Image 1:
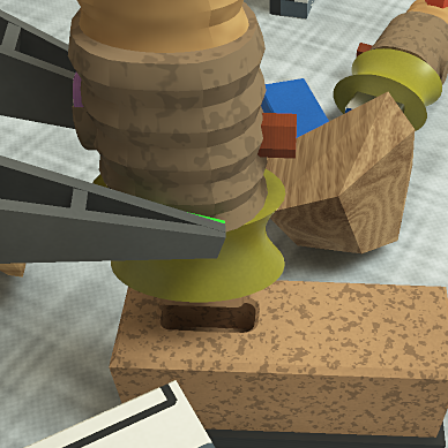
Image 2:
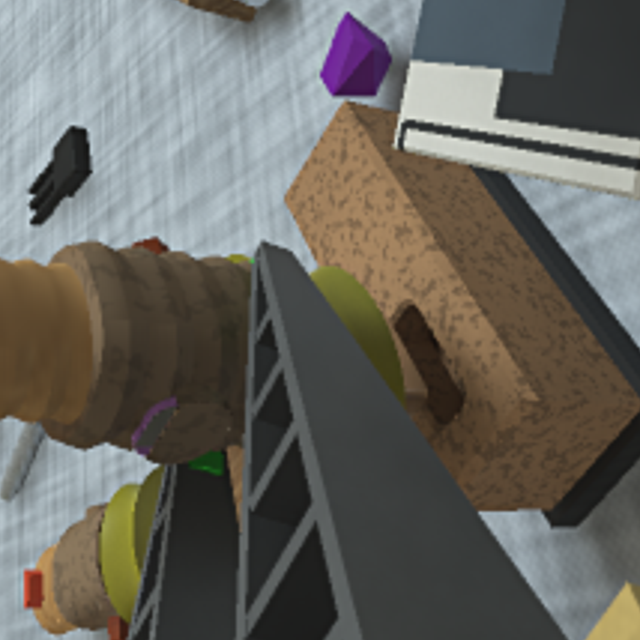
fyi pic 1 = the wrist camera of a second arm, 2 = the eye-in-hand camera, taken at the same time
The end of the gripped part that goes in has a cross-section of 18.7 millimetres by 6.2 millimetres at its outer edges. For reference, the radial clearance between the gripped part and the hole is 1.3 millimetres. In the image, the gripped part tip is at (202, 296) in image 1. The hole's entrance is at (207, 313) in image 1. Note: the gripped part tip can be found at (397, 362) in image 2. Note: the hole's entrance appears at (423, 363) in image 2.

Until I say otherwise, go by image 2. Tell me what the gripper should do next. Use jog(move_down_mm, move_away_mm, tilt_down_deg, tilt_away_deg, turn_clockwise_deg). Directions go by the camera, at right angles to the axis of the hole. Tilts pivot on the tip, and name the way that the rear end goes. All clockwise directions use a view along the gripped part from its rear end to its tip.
jog(-0.2, 0.6, 0, 0, 0)

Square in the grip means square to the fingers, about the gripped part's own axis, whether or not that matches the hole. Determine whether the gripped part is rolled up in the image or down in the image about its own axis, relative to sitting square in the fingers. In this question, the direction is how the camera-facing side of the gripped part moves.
down
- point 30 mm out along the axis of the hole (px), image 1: (194, 211)
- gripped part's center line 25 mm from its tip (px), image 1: (190, 207)
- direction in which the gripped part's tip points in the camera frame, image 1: [-0.02, 0.58, 0.81]
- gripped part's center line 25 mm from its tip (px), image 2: (272, 354)
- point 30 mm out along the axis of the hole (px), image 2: (276, 353)
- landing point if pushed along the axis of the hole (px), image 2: (425, 364)
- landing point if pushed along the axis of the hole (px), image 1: (205, 314)

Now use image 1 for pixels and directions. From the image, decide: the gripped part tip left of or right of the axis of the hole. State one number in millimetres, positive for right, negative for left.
-0.6
